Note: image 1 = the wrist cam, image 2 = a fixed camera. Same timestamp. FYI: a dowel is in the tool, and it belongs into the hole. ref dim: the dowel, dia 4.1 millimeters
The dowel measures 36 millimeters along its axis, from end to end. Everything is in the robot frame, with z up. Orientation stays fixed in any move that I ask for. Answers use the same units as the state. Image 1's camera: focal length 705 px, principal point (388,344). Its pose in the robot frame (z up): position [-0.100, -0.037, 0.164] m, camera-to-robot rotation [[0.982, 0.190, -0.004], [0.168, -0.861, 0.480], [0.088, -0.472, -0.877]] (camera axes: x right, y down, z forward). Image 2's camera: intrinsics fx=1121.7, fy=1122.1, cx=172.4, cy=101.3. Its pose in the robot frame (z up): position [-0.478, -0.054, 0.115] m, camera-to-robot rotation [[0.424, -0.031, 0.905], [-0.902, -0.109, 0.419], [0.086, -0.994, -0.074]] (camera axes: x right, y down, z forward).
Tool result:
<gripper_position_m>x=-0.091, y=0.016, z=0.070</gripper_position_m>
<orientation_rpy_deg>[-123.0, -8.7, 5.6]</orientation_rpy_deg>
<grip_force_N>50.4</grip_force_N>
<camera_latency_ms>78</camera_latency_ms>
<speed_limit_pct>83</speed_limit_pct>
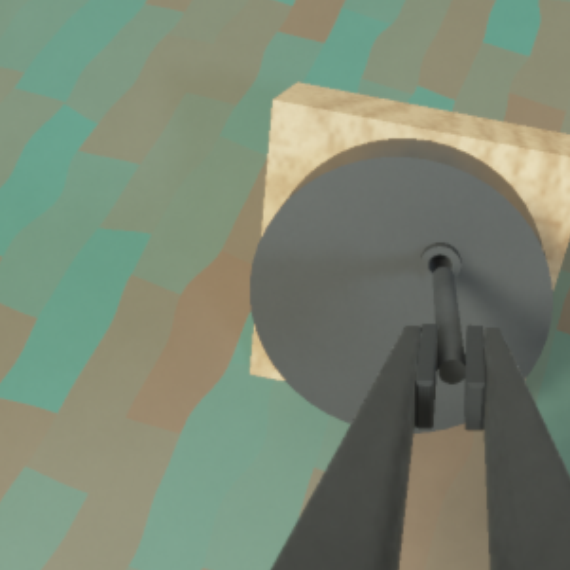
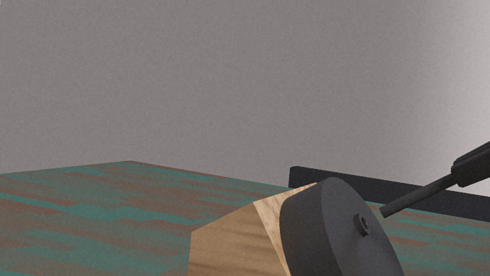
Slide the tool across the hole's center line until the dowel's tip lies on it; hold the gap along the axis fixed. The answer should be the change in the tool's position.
x=-0.001, y=0.000, z=-0.001
